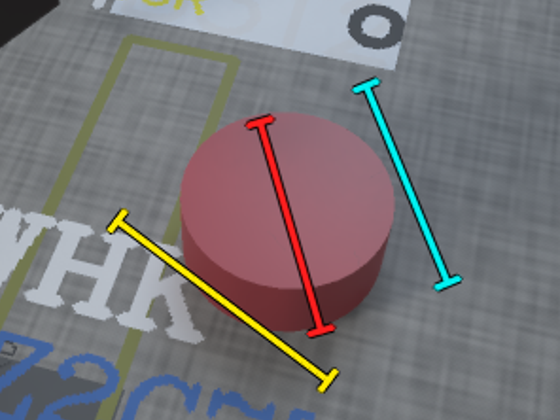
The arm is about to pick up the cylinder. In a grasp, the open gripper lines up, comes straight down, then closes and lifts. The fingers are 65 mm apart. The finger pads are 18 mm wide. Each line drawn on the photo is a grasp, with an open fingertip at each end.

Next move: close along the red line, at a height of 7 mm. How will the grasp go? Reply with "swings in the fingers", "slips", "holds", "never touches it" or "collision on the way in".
holds
